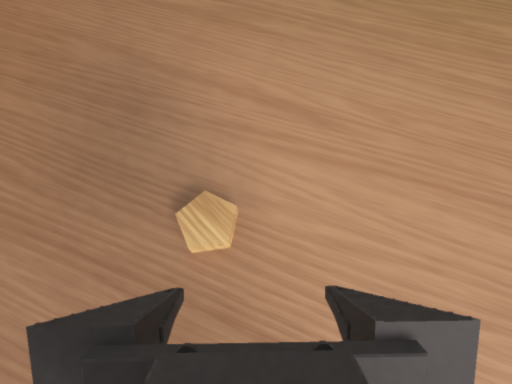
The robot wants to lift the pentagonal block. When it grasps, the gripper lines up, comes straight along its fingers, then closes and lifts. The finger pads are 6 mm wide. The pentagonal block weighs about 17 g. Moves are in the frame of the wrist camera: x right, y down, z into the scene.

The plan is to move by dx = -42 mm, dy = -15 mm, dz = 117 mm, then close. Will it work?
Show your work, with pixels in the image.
Open fingertips: (170, 226) and (242, 225)
Their height above the table: 10 mm
Way in: clear.
The fingers overlap it by 8 mm from their tips.
Width at the pads: 46 mm
Once gripped, the pads press on it about 20° from head-on.
Weight: about 17 g
Center of mass: (208, 222)
The pads can hold that.
Answer: Yes.
